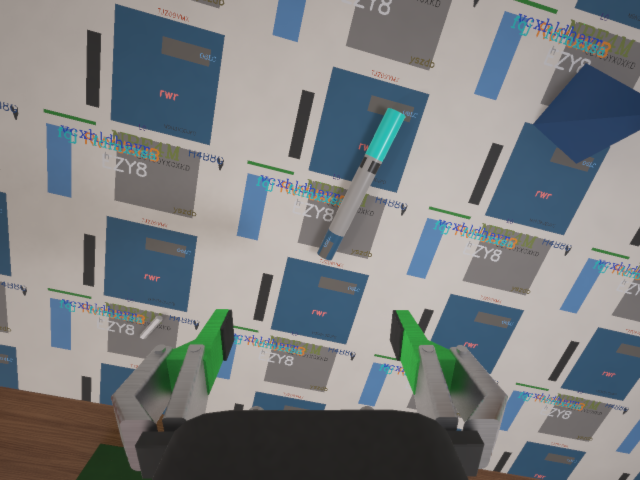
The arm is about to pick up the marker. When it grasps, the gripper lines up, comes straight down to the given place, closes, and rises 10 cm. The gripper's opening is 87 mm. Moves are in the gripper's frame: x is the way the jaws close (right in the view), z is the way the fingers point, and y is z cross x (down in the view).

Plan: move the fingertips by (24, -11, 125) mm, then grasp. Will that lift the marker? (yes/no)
no

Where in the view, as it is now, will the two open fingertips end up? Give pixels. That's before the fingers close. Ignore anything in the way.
(292, 235) and (387, 235)

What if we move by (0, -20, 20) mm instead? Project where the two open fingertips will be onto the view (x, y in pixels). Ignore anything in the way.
(239, 275) and (386, 276)

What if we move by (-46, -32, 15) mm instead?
(151, 259) and (308, 260)

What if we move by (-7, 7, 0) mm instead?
(221, 334) and (377, 335)

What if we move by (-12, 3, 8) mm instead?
(216, 321) and (367, 321)
